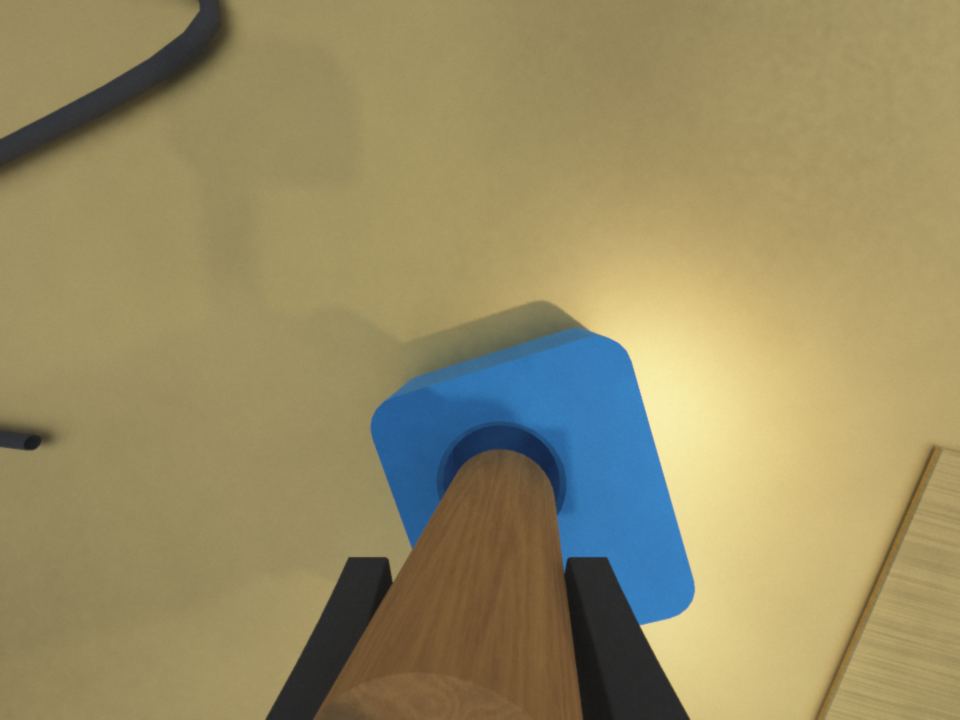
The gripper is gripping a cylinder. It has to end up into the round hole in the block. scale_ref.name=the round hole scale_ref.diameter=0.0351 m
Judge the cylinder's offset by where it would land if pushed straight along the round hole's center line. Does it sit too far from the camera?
Yes.
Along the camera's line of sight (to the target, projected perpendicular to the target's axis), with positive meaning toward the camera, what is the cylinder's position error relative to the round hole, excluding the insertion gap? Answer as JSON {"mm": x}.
{"mm": -3.4}
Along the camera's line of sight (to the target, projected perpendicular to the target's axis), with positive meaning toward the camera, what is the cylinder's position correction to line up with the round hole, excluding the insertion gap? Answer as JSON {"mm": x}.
{"mm": 3.4}
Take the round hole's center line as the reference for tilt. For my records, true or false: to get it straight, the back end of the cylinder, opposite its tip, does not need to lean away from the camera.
False
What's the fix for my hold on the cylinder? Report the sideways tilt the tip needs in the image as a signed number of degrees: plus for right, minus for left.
-4°
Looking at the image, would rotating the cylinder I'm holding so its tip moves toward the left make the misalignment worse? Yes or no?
No
